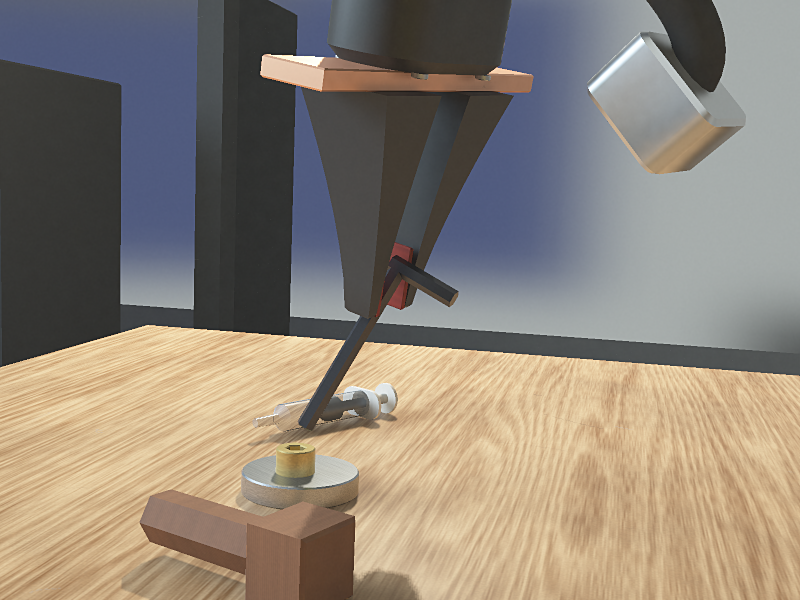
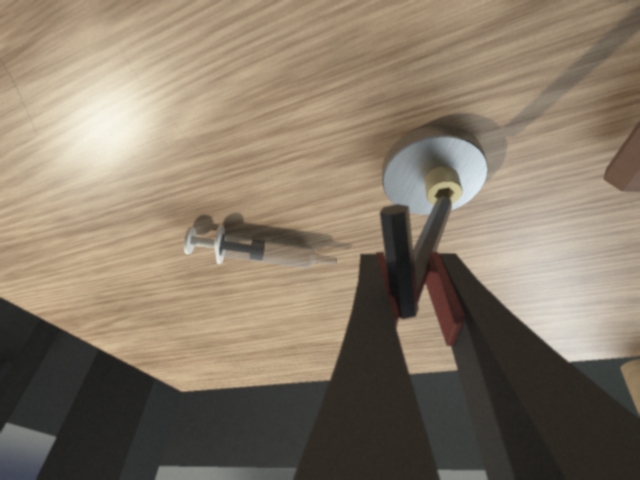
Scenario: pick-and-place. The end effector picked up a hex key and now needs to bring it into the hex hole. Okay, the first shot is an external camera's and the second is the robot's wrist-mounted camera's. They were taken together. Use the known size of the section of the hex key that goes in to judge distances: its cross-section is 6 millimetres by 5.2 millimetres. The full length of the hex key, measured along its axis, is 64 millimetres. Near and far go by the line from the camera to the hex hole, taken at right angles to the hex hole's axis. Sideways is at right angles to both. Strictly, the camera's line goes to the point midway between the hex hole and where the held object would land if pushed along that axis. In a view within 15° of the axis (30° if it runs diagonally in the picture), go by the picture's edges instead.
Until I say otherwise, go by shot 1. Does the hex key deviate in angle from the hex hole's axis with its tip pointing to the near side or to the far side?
Near side

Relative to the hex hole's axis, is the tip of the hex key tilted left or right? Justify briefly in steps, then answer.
Tip at (304, 426)
50 mm back along its center line: (381, 296)
If it were straight, that would be at (308, 275)
The difference has a component of 74.5 px right
At about 3.08 px/mm, that's 74.5 / 3.08 = 24.2 mm
Its back end leans asin(24.2 / 50) = 29° that way, so its tip points left
=> Left

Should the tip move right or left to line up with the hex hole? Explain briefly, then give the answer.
Tip at (304, 426), hex hole at (295, 447)
Gap along the axis ≈ 7.1 mm
Pushed straight in, it lands at (303, 447)
Its miss has a component of 7.7 px right
Scale that way ≈ 3.05 px/mm
Offset = 7.7 / 3.05 = 2.5 mm
=> Left
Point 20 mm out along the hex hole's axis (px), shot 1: (297, 388)
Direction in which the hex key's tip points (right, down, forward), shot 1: [-0.51, 0.86, 0.02]
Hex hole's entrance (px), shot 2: (444, 194)
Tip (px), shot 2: (444, 203)
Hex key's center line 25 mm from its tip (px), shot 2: (432, 232)
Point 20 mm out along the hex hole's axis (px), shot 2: (453, 235)
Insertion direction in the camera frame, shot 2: [0.07, -0.76, 0.65]
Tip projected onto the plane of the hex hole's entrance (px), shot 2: (441, 190)

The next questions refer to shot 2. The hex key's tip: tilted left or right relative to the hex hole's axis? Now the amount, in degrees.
11 degrees right

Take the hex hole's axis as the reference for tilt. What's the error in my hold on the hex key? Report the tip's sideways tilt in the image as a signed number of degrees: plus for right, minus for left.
11°

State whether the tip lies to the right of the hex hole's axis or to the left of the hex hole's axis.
Left

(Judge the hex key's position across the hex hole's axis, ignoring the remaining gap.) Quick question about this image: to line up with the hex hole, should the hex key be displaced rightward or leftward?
It should be displaced rightward.
